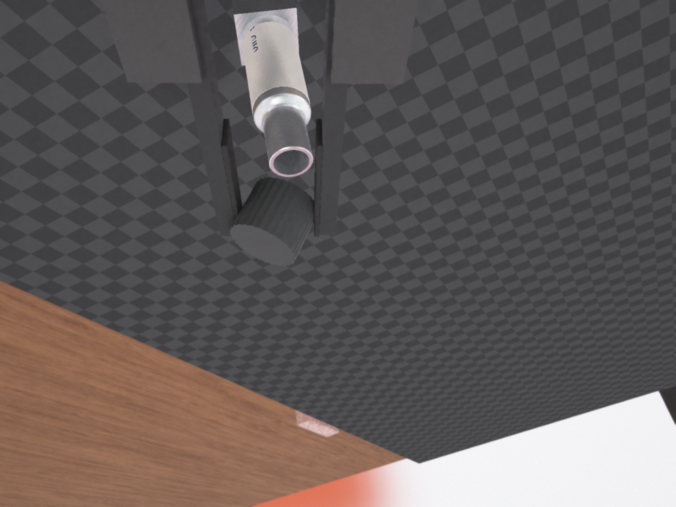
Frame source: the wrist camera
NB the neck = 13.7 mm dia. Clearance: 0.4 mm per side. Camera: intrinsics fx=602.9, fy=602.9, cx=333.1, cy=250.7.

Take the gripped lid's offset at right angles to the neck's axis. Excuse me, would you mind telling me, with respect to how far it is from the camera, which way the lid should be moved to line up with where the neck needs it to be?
Farther from the camera

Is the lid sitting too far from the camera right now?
No

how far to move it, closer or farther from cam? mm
farther, 3.4 mm

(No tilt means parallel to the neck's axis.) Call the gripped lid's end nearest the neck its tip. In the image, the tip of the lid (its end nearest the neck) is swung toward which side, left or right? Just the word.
right

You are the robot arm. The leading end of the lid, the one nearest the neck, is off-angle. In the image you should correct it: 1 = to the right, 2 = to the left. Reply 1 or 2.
2

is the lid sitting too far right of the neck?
no

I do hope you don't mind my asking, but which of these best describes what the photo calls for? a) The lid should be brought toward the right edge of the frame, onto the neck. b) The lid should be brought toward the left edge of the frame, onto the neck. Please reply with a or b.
a

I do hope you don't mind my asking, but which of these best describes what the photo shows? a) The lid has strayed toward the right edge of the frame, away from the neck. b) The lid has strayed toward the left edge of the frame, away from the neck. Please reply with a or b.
b

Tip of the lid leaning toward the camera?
Yes

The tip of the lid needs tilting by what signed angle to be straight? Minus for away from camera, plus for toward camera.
-4°

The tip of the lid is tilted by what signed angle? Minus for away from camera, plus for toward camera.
+4°
